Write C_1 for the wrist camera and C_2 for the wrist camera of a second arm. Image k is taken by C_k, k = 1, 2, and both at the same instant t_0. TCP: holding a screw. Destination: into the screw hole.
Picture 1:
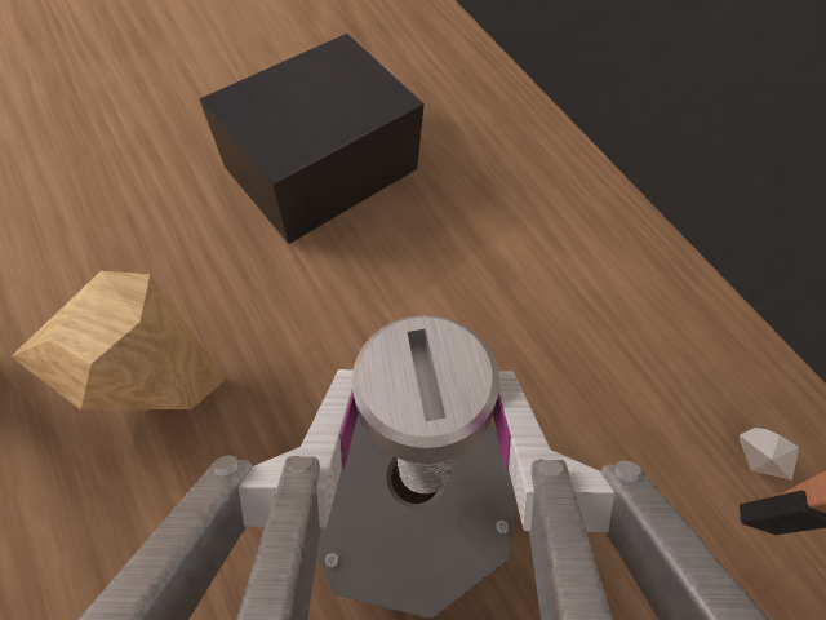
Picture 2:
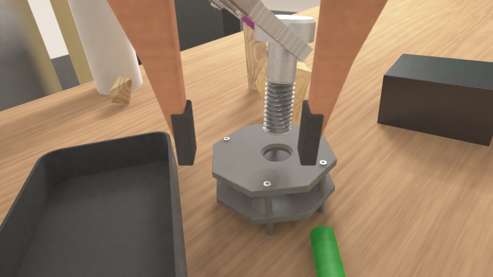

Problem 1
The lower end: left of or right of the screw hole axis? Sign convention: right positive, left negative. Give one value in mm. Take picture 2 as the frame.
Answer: +0.7

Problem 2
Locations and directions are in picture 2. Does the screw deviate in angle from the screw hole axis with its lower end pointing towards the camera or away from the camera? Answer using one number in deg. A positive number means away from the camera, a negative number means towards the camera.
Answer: -7

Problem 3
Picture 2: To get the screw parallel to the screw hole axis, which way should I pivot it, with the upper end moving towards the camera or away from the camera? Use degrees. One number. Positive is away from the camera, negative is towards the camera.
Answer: -7

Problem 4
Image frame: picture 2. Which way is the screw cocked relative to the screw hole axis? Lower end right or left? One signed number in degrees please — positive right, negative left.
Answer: -6

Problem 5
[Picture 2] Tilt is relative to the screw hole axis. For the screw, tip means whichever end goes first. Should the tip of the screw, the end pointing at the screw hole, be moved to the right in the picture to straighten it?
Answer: Yes

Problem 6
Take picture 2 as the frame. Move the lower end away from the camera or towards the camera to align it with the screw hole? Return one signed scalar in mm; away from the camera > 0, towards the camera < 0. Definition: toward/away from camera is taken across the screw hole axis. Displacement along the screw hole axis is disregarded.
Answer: +1.6

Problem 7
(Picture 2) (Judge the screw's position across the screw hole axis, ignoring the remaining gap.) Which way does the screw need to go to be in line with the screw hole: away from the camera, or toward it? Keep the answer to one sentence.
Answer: It needs to go away from the camera.
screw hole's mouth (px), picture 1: [416, 476]
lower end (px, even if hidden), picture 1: [424, 468]
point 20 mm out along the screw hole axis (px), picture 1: [420, 468]
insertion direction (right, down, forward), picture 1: [-0.07, 0.45, 0.89]
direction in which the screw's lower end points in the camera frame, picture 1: [0.02, 0.57, 0.82]
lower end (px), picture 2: [276, 130]
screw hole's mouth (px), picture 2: [276, 152]
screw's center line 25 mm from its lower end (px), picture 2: [279, 96]
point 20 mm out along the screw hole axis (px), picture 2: [275, 128]
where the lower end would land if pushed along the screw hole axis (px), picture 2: [277, 153]
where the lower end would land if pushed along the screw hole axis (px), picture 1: [420, 476]
